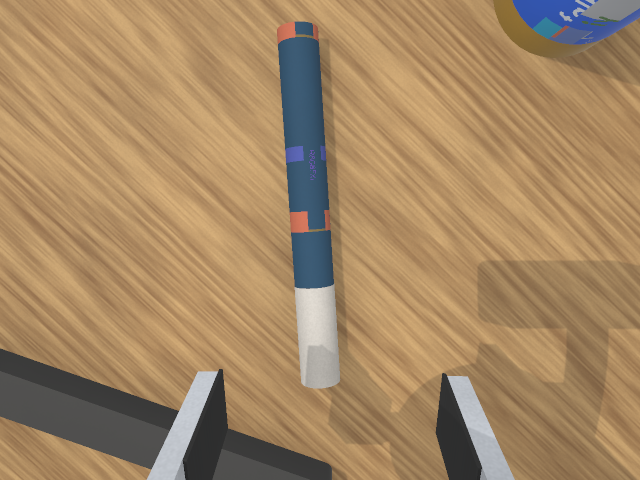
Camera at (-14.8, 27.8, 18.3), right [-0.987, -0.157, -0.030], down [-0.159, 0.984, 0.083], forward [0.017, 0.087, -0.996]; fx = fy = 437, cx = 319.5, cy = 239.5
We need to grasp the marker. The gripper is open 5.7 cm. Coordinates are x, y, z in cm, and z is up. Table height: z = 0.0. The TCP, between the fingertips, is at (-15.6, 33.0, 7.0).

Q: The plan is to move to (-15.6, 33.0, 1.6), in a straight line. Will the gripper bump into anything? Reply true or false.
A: false

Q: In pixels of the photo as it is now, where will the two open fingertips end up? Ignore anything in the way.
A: (259, 338) and (405, 340)

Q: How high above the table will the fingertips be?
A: 1.6 cm

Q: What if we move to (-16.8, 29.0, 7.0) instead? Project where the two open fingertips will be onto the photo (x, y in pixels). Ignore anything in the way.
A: (293, 259) and (514, 261)

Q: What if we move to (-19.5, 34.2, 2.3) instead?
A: (352, 391) and (505, 394)

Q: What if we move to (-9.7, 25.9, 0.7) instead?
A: (145, 137) and (286, 138)

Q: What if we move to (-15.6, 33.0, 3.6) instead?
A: (249, 355) and (414, 358)
